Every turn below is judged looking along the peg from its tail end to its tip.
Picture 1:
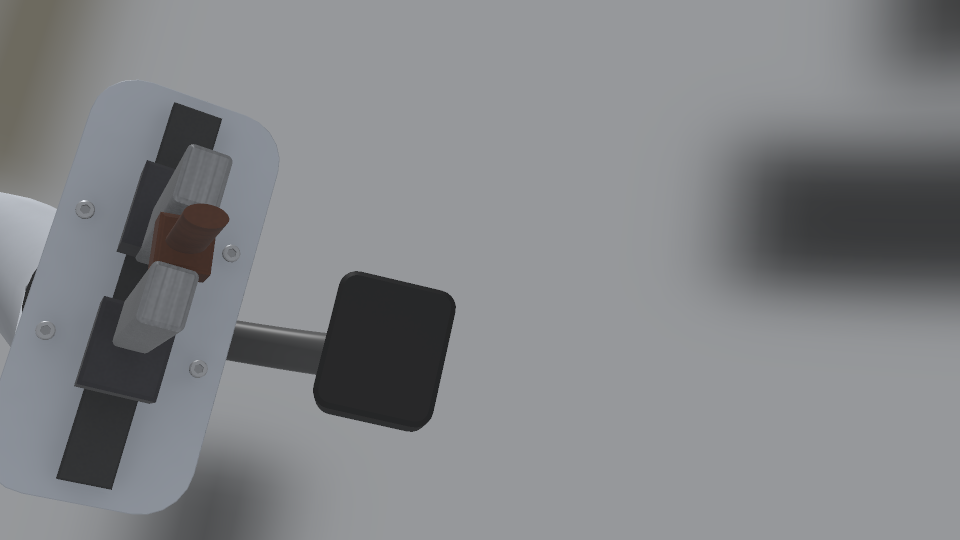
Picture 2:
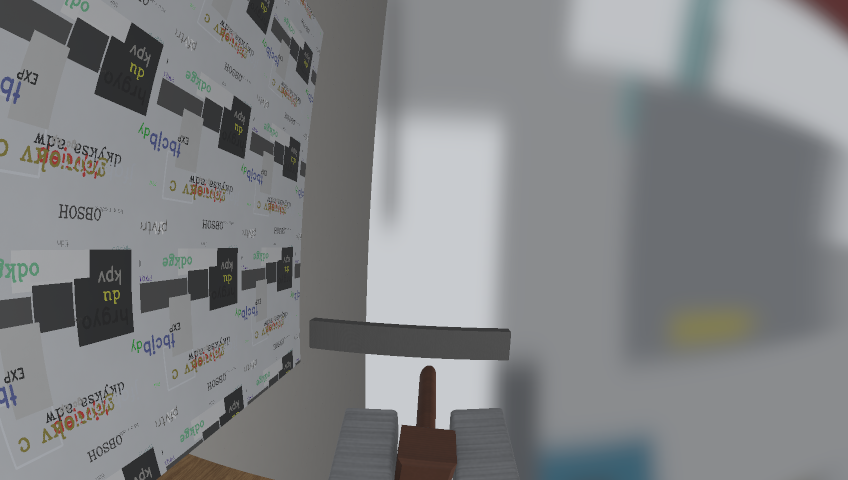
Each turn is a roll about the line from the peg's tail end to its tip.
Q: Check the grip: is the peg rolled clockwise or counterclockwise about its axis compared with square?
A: clockwise
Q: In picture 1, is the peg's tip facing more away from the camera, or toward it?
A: toward
